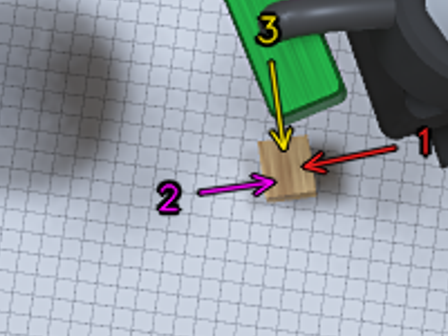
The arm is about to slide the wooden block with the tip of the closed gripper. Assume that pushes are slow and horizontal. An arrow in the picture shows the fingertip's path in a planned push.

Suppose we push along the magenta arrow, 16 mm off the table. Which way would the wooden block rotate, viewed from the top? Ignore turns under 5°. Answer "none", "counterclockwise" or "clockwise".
counterclockwise
